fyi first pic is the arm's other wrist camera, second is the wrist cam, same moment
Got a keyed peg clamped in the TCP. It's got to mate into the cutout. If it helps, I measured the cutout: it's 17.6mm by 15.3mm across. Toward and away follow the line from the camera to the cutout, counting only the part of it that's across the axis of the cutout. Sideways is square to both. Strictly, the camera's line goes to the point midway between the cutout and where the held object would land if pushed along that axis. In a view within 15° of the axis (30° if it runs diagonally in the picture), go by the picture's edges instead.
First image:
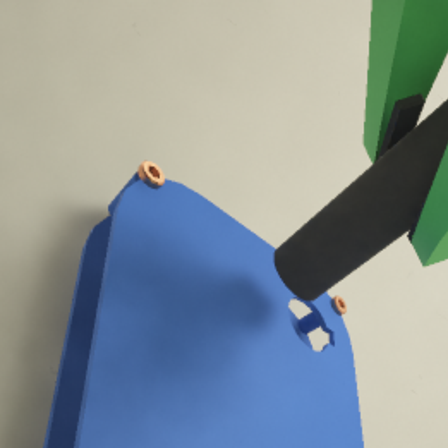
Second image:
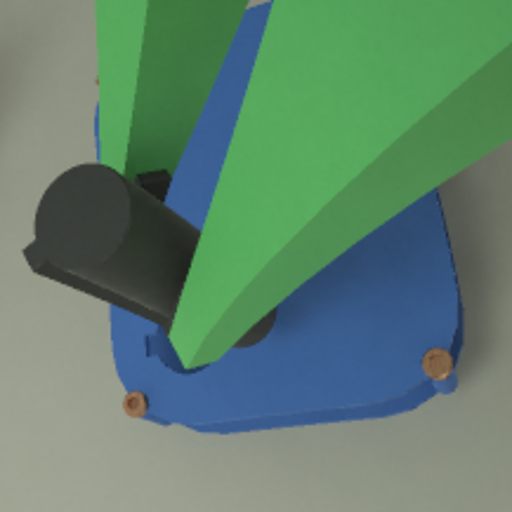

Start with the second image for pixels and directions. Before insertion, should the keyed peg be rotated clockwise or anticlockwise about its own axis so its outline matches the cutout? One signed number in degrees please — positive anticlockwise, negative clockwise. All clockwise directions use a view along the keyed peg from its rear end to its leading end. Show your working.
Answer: Across its leading end, its midline runs from (205, 334) to (277, 286)
Matched to the cutout, that would run from (199, 318) to (283, 302)
So it's rolled about 23° anticlockwise
So: -23

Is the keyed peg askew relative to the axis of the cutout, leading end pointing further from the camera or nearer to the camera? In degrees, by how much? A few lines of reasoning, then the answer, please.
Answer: If it were straight, the keyed peg would be seen about 28° from end-on
It's seen about 25° from end-on
Its rear end leans 28 - 25 = 3° nearer to the camera, so its leading end points further from the camera
So: Further, 3°

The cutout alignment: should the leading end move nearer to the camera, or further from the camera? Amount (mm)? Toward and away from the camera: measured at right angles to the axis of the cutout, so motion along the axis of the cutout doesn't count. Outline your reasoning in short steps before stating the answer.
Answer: The second image: leading end at (240, 310), cutout at (188, 337)
The first image: leading end at (295, 274), cutout at (309, 323)
Let g be the gap along the axis, d the offset away from the second image's camera, and s the offset downward in the second image
s ≈ -9.9 mm
In the second image it looks -5.8 mm out along the axis: 0.51 g + 0.86 d + 0.06 s = -5.8
In the first image it looks 2.7 mm out along the axis: 0.86 g + 0.05 d + 0.5 s = 2.7
Solving: g = 9.6 mm, d = -11.7 mm
So: Further, 11.7 mm

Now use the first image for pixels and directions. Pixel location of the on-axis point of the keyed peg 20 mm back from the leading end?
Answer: (368, 216)

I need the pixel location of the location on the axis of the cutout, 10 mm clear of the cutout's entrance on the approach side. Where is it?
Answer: (340, 304)

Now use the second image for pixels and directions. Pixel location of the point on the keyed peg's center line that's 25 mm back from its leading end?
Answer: (180, 272)

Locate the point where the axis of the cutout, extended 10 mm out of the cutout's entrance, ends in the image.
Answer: (164, 323)

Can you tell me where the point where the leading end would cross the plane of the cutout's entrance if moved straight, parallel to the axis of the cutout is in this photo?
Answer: (259, 325)

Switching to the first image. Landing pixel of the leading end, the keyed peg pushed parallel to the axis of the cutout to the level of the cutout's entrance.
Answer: (265, 295)

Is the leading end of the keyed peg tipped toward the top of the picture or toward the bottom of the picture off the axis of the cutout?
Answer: Down
